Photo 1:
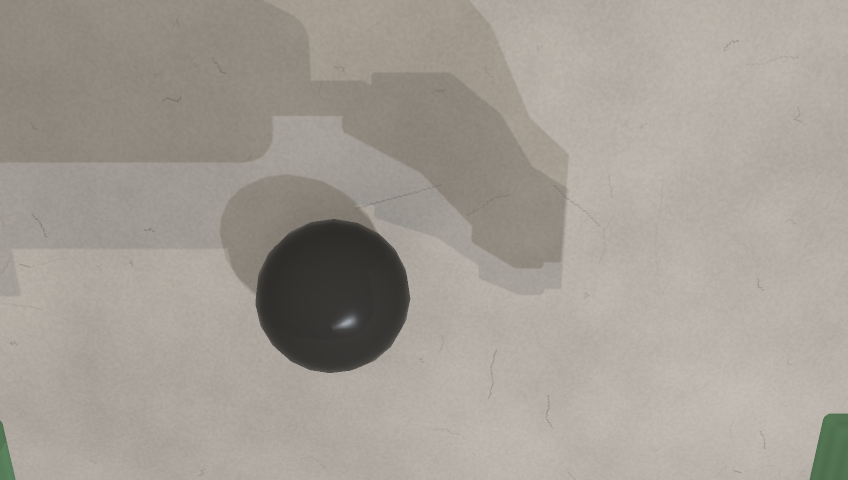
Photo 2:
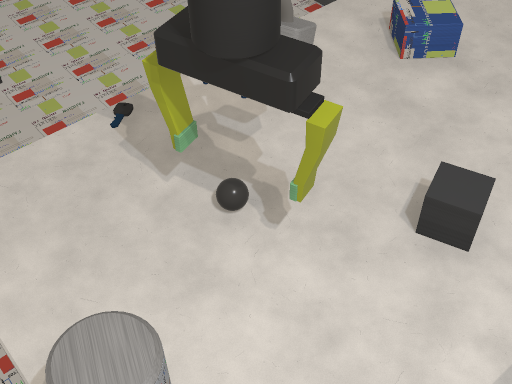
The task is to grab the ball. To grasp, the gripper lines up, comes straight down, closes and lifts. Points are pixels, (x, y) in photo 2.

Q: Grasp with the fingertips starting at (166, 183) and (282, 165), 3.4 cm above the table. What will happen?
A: The fingers miss it, and close on air.
